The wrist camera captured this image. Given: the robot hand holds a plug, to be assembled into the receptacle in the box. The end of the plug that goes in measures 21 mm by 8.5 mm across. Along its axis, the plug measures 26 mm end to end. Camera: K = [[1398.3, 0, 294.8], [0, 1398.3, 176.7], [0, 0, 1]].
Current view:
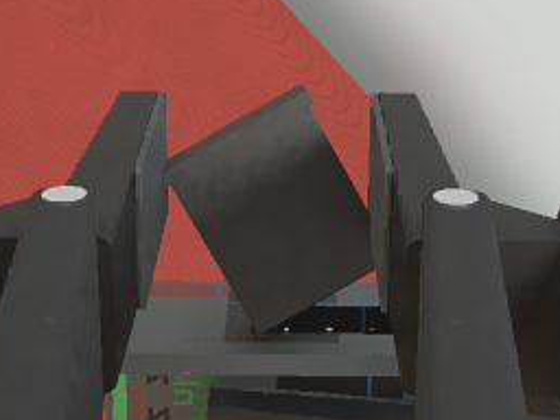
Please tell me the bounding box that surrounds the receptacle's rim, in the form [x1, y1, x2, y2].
[251, 305, 408, 334]
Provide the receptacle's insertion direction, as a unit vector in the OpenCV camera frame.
[-0.01, 0.94, 0.34]
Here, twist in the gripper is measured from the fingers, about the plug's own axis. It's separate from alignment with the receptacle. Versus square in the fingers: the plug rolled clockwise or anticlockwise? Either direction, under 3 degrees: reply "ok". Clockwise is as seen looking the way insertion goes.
anticlockwise
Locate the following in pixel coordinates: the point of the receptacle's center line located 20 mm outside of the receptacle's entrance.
(331, 185)
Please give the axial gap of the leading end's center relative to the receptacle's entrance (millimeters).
5.7
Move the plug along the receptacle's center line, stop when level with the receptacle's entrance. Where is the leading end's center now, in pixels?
(323, 327)
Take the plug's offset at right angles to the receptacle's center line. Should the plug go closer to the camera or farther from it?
Farther
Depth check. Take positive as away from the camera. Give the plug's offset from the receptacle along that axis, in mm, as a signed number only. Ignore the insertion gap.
-2.7
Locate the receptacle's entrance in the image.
(329, 319)
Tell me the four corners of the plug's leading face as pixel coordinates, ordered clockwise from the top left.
(255, 320), (385, 245), (395, 259), (259, 336)
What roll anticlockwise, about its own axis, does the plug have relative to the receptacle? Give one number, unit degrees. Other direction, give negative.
8
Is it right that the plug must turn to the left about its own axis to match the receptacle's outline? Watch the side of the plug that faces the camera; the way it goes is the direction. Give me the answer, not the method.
yes
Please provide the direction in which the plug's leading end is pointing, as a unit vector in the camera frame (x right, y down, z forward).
[0.48, 0.85, 0.19]
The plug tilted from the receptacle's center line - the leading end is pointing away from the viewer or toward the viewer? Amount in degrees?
6 degrees toward
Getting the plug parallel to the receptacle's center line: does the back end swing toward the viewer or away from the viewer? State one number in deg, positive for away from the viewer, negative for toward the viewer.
-6
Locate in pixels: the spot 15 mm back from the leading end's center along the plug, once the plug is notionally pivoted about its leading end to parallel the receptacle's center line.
(325, 187)
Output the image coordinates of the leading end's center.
(323, 290)
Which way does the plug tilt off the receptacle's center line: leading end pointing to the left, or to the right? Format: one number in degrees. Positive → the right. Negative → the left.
30
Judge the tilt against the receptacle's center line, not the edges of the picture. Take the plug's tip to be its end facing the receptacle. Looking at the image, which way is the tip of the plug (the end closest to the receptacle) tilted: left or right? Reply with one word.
right
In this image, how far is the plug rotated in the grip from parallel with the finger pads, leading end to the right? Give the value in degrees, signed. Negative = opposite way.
29
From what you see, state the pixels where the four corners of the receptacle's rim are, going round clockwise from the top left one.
(253, 305), (403, 306), (408, 334), (251, 333)
